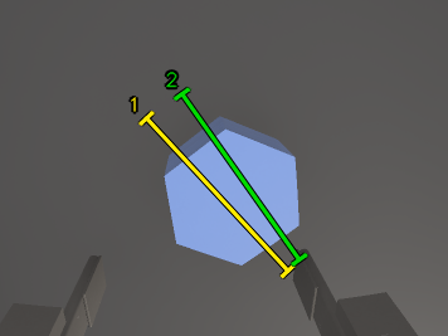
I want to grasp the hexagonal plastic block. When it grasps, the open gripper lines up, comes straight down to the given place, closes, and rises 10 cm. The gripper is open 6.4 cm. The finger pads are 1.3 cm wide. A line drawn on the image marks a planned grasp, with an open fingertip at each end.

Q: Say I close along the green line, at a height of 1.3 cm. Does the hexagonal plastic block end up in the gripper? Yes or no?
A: Yes
